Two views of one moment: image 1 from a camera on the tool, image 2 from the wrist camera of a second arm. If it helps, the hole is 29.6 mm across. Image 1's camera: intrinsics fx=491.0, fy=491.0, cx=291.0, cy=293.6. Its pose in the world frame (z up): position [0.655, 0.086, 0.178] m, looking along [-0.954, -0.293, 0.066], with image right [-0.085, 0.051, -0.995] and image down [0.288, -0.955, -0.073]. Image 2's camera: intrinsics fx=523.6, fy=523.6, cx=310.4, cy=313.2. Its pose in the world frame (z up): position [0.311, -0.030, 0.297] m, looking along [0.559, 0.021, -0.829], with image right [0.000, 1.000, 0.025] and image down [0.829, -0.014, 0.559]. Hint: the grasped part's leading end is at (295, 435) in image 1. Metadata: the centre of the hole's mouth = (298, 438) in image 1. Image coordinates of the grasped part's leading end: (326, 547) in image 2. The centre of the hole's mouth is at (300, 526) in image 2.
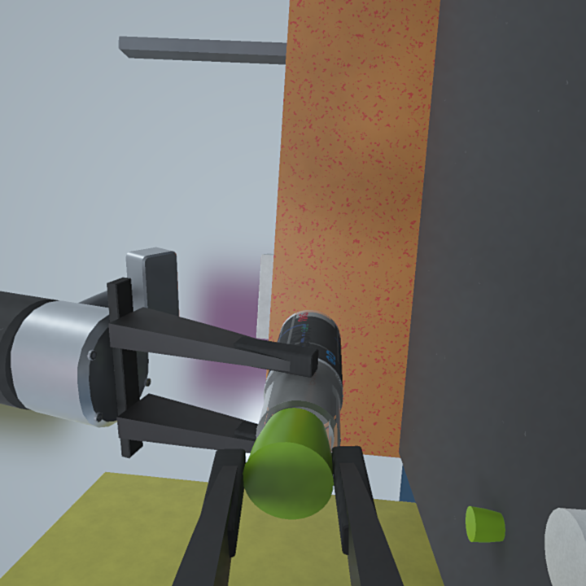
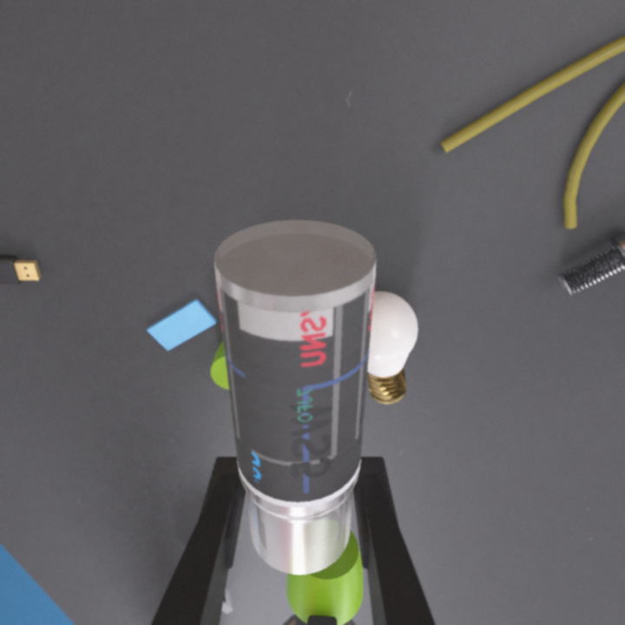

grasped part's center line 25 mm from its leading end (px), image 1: (288, 477)
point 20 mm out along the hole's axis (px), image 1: (294, 468)
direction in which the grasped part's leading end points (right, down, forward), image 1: [0.10, -0.29, 0.95]
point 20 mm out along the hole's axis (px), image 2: (301, 558)
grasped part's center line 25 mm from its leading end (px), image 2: (324, 585)
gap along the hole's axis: 12.6 mm
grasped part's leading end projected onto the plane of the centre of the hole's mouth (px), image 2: (326, 527)
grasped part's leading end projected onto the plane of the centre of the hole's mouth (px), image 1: (297, 418)
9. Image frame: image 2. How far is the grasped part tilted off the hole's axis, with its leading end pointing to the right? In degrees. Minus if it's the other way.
0
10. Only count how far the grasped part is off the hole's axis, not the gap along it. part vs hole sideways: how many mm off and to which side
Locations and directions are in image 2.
9.3 mm, right
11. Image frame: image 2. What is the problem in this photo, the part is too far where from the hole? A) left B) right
B
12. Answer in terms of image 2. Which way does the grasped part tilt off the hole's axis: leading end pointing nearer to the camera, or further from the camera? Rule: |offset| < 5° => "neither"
neither
